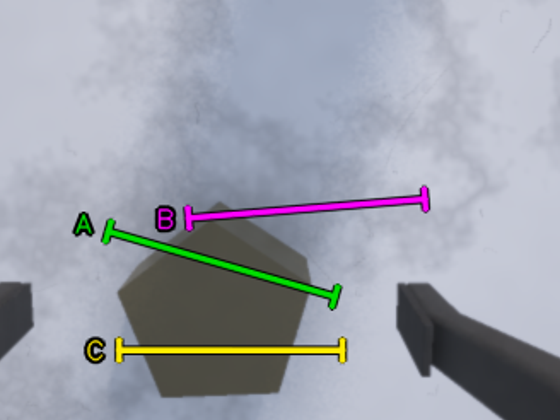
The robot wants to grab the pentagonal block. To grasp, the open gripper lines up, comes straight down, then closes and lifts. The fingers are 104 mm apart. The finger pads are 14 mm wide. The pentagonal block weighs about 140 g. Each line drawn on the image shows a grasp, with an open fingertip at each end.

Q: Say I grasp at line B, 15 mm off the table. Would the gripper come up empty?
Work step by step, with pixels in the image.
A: Open fingertips: (188, 218) and (424, 199)
Way in: a finger hits the pentagonal block at (177, 246).
Answer: Yes.
